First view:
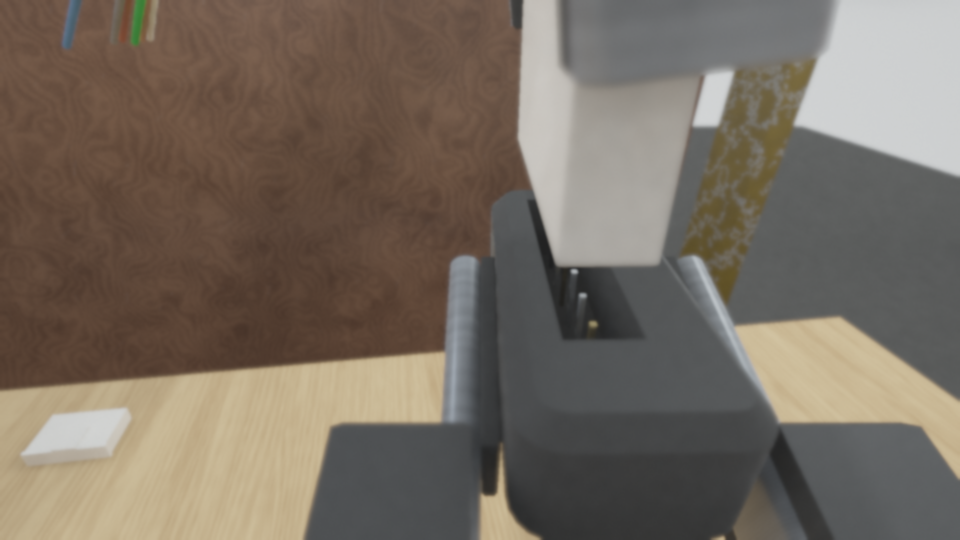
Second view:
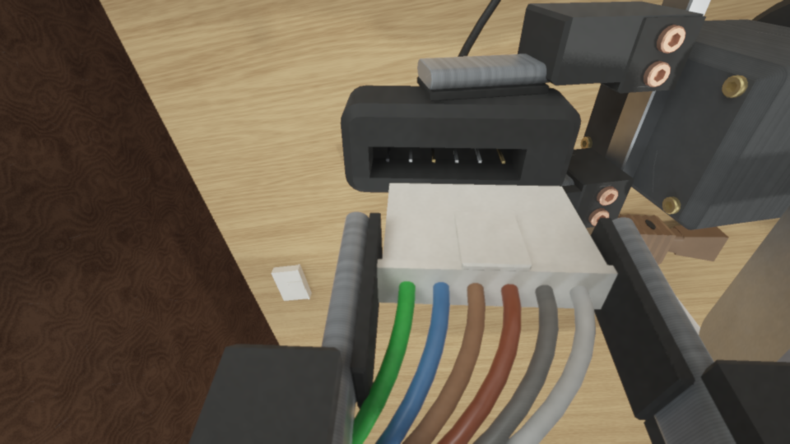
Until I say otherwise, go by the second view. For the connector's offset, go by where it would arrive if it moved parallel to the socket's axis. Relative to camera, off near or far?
Far
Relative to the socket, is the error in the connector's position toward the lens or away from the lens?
Away from the lens
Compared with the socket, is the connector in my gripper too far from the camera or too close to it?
It's too far from the camera.
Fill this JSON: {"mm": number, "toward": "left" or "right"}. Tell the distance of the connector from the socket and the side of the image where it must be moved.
{"mm": 4.9, "toward": "left"}
